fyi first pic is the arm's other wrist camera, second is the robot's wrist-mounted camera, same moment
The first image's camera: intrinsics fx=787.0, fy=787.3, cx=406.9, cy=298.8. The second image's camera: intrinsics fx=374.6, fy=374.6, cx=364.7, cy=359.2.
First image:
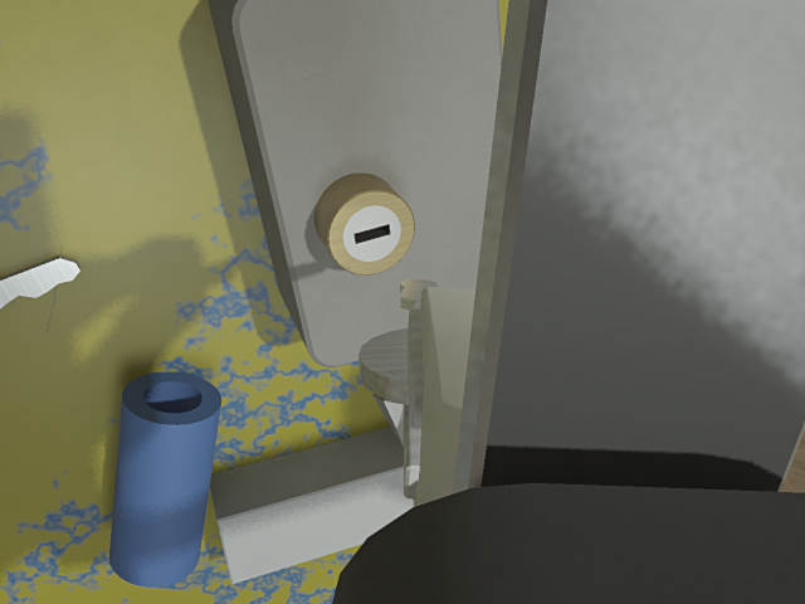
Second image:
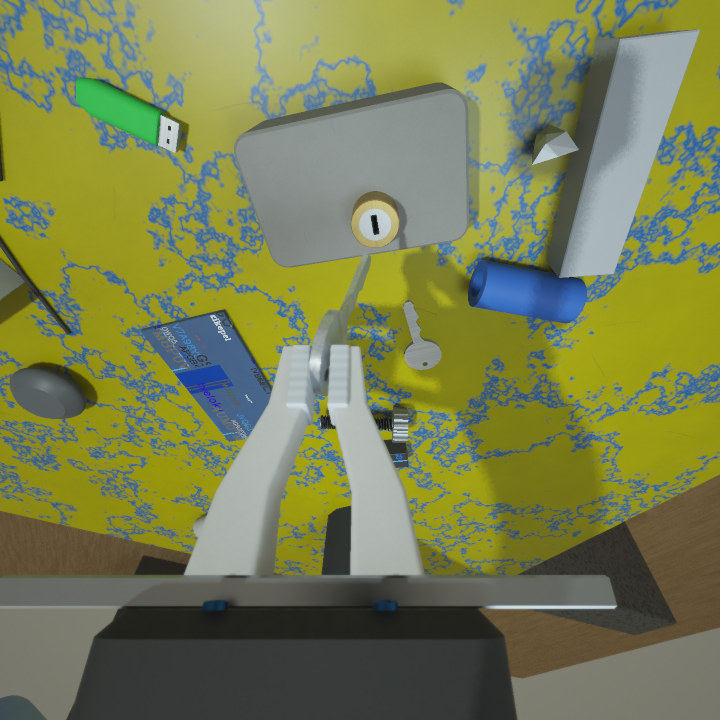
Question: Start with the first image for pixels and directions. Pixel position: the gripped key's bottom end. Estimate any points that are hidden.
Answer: [413, 284]

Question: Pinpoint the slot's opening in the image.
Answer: [372, 234]

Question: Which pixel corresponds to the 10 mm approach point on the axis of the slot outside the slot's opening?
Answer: [386, 251]

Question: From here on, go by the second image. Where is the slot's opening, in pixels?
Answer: [375, 225]

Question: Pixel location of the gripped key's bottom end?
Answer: [368, 258]

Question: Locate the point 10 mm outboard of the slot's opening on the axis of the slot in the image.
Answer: [374, 233]

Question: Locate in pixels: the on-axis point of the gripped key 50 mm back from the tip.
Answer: [327, 359]

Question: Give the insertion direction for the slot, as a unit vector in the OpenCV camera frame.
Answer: [0.03, -0.64, 0.77]

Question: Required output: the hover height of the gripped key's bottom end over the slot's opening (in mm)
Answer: 31.2 mm

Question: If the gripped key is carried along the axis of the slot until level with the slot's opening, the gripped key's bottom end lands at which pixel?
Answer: [369, 228]

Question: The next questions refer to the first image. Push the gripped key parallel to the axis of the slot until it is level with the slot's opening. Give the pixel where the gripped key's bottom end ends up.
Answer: [366, 225]

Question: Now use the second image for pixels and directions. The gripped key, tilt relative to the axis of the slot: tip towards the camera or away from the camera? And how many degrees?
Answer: Towards, 15°

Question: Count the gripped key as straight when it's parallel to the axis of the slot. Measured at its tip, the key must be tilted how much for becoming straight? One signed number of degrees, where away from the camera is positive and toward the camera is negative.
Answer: +15°

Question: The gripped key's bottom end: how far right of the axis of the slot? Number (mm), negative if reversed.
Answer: -2.2

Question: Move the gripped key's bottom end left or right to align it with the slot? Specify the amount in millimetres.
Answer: Right, 2.2 mm

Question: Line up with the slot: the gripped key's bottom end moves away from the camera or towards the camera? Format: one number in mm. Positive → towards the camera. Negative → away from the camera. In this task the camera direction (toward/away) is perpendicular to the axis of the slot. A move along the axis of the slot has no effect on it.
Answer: 1.7

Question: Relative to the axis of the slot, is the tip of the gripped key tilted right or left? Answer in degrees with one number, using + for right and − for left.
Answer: 13

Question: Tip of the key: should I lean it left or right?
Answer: Left.

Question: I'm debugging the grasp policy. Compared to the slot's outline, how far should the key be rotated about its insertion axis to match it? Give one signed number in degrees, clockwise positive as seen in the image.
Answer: -10°

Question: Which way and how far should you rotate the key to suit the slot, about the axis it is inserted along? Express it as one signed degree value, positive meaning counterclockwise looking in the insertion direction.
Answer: +10°

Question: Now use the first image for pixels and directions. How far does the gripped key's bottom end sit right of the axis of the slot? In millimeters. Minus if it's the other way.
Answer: -1.5
